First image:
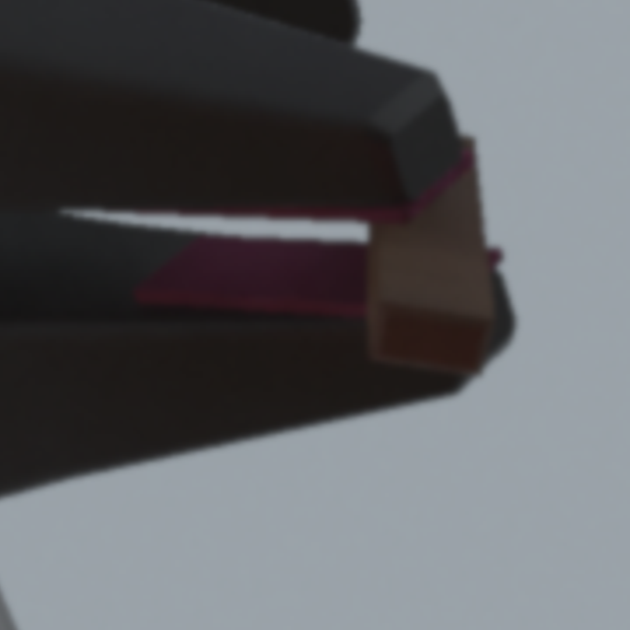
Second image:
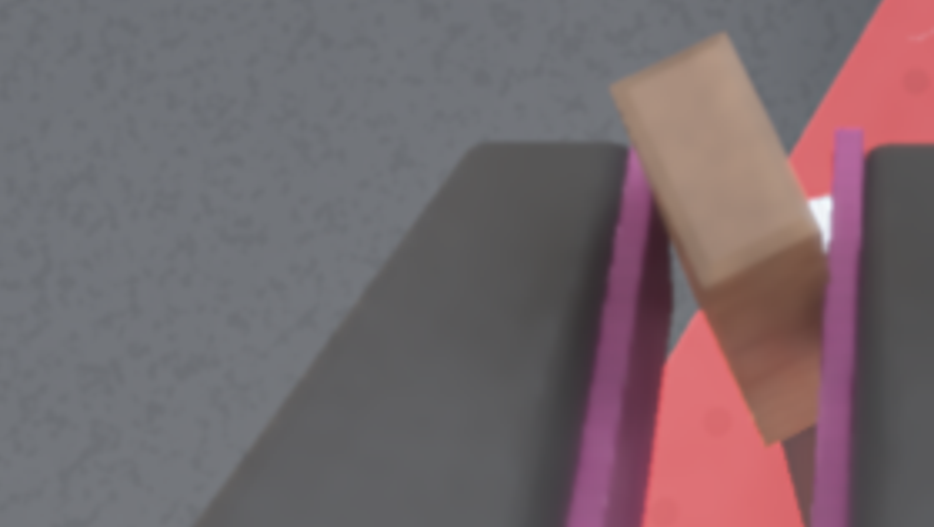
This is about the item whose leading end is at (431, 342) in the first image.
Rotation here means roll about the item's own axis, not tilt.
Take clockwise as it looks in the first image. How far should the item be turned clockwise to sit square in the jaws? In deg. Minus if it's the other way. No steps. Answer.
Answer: -27

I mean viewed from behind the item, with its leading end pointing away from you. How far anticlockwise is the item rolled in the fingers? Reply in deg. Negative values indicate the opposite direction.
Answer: 27

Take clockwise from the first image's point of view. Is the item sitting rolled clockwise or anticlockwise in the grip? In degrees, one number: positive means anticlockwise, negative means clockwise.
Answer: -27
